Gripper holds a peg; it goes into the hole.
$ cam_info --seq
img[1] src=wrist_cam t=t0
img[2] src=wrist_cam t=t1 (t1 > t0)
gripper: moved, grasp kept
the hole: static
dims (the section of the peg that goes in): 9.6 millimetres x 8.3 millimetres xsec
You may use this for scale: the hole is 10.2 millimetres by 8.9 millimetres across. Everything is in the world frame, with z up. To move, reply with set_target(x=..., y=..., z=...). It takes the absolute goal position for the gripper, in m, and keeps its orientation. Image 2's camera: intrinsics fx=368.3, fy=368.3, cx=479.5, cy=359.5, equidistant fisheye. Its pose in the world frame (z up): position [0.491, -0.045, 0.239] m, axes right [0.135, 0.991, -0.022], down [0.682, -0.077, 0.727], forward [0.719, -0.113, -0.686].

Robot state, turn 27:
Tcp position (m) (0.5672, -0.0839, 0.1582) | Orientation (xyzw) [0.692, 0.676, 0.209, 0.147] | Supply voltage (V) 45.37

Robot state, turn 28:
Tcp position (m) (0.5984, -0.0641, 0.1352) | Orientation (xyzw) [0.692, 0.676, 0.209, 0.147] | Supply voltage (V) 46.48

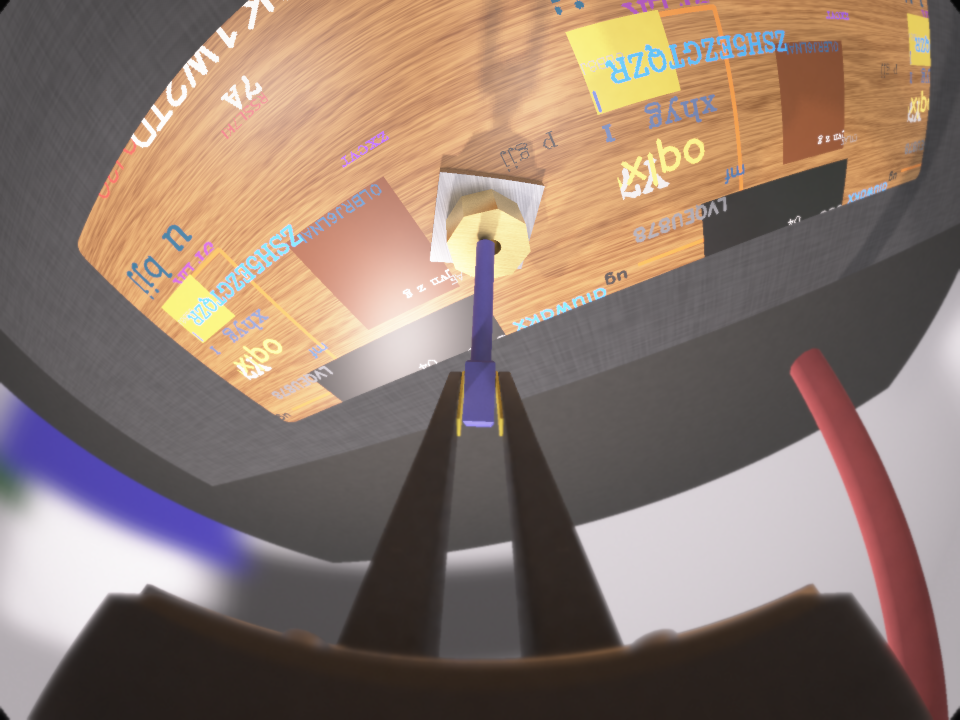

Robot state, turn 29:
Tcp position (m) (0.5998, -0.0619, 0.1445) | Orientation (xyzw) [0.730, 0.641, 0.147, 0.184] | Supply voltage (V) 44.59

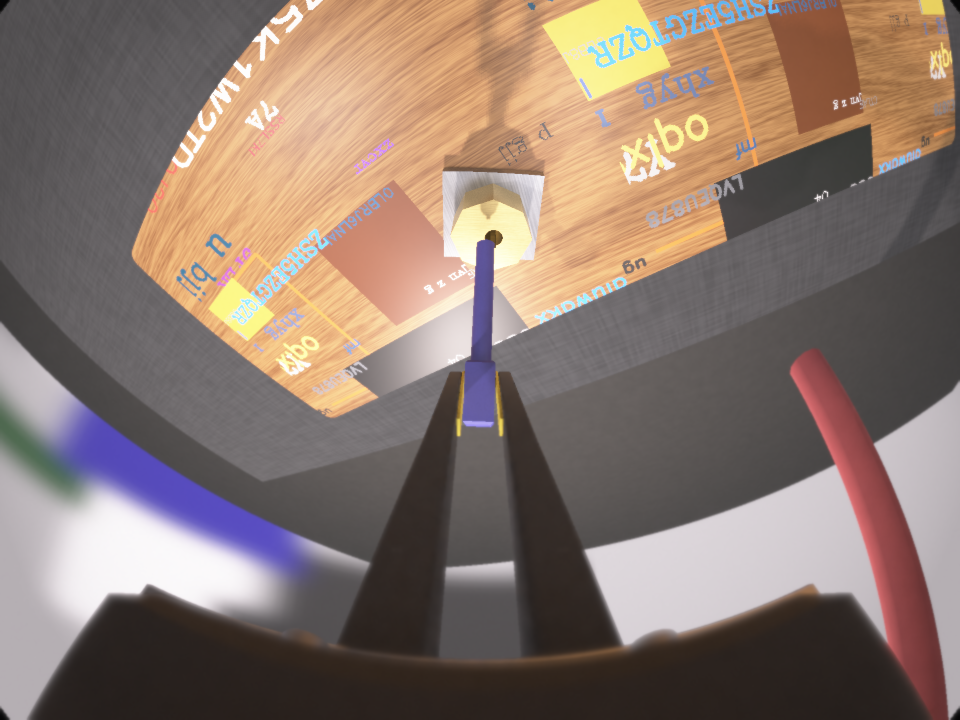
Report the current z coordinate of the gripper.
0.1445 m

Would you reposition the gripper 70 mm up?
set_target(x=0.5998, y=-0.0619, z=0.2145)

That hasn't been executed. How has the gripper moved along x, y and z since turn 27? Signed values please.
(0.0326, 0.0220, -0.0137)
